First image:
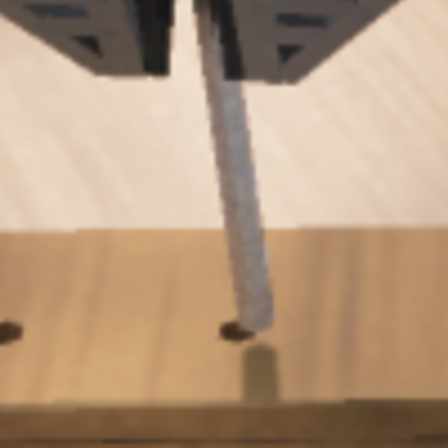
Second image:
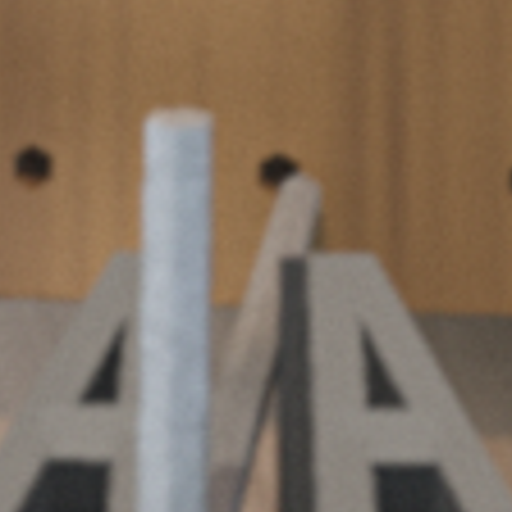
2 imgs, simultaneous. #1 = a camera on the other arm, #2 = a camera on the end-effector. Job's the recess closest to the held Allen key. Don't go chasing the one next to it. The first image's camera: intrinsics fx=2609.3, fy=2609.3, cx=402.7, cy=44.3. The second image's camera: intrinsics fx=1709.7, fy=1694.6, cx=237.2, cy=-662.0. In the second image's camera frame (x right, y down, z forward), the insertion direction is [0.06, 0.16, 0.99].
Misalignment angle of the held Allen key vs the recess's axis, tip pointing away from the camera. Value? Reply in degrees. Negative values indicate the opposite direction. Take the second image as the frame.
0.8

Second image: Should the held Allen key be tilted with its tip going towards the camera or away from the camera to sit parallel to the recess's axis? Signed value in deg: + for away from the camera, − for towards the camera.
-0.8

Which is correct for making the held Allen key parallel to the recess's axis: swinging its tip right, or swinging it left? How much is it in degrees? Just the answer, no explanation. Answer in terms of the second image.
Left, 3.8°

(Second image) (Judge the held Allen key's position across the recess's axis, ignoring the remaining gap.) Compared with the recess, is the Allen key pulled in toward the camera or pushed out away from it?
Pushed out
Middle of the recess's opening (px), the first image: [237, 330]
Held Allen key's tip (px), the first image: [257, 323]
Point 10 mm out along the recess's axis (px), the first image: [230, 232]
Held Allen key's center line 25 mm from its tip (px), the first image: [220, 64]
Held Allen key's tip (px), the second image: [301, 194]
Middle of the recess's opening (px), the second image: [278, 175]
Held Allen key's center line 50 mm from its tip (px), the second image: [210, 502]
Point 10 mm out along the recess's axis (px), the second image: [273, 218]
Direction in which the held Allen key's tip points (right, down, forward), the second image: [0.13, 0.18, 0.98]
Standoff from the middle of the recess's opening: 1.4 mm
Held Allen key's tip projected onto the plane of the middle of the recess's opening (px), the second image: [301, 188]
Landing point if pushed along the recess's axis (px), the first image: [258, 337]

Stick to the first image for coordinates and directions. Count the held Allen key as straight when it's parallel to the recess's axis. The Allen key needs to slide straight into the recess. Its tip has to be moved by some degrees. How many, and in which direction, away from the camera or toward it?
1.6 degrees, away from the camera.

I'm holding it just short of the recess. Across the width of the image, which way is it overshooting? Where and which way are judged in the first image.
To the right.
